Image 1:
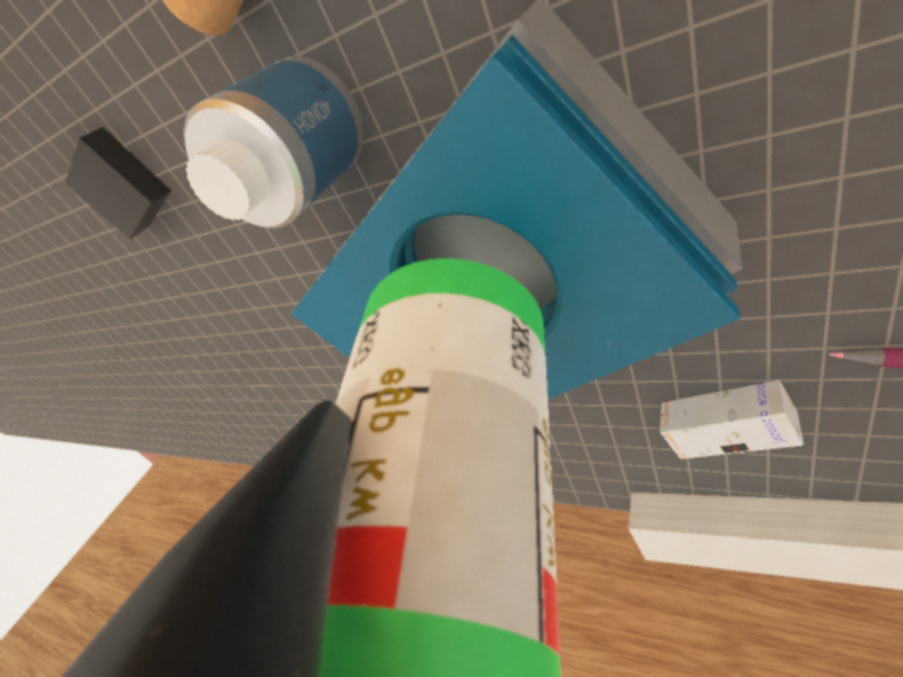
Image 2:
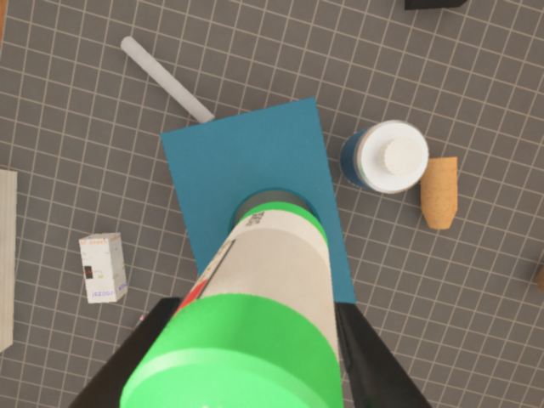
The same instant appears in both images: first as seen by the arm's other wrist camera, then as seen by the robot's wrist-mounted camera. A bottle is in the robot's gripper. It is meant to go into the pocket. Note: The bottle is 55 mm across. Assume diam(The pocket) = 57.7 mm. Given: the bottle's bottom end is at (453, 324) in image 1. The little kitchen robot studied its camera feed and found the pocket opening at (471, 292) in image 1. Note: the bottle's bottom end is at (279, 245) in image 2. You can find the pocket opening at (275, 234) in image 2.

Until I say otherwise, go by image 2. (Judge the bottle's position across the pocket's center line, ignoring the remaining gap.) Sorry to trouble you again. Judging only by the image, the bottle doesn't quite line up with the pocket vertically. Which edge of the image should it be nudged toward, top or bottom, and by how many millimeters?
Top, 1.9 mm

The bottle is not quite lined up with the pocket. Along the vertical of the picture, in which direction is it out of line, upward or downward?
Downward

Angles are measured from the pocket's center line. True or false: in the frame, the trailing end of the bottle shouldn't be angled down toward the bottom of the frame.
True

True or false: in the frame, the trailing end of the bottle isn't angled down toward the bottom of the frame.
False

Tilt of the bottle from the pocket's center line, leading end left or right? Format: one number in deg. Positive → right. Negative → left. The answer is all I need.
10

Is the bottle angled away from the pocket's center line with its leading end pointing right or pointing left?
right

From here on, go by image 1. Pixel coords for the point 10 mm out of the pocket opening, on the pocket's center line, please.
(462, 311)

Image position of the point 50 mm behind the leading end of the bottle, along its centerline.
(435, 471)

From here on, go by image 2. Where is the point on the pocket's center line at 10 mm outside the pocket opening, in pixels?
(275, 238)

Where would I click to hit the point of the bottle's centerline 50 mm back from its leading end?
(265, 297)

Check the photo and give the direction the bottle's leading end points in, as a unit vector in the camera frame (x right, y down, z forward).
[0.16, -0.30, 0.94]

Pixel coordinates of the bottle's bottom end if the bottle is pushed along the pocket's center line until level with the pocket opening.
(278, 237)

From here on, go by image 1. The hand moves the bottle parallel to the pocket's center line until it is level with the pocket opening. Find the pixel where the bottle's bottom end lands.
(472, 287)
